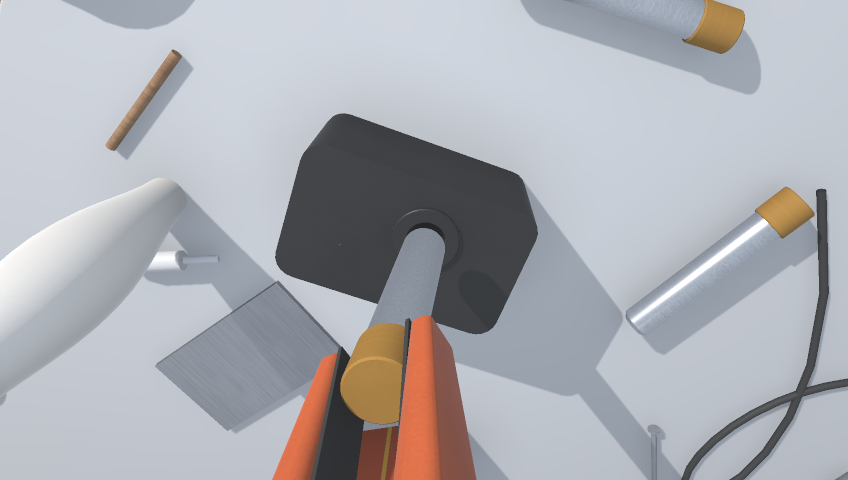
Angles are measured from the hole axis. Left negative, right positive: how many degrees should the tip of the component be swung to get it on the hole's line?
-4.0°
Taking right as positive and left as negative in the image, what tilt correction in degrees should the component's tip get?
-4.0°
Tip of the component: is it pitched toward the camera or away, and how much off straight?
Away, 5.8°
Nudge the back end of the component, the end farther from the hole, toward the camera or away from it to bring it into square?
Away from it
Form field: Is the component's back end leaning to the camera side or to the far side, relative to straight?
The back end leans 5.8° to the camera side.
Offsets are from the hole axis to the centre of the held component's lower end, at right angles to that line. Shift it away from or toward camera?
Away
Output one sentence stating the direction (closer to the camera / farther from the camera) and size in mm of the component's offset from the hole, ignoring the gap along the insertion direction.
The component is 5.3 mm closer to the camera.
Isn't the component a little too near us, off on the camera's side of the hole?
Yes
